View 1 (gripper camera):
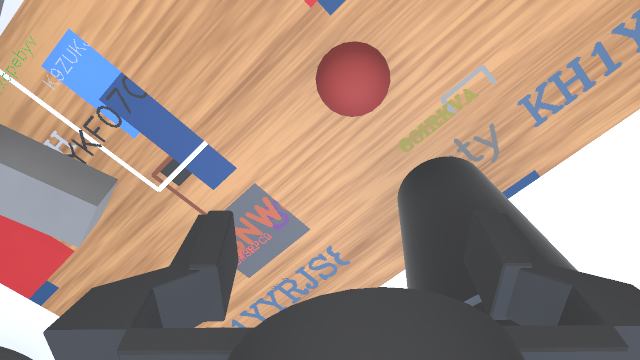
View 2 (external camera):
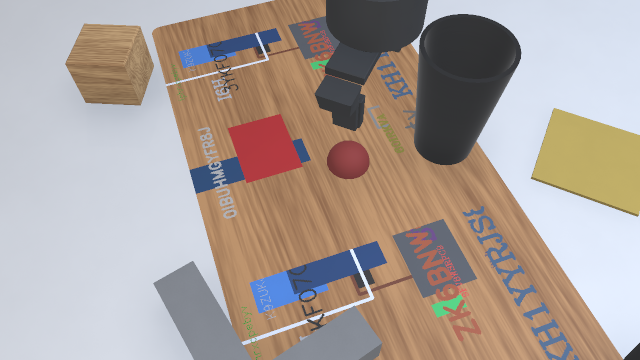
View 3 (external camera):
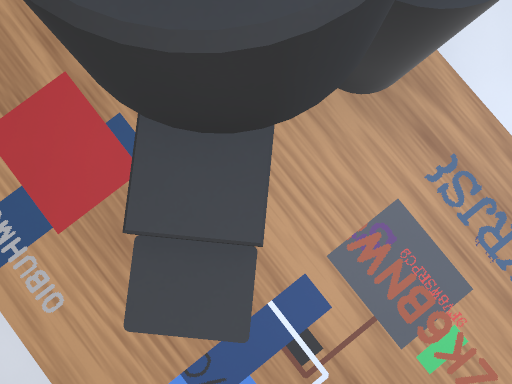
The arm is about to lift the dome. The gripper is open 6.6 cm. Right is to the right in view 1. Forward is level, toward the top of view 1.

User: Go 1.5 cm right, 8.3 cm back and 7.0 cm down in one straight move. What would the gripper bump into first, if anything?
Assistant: The cup
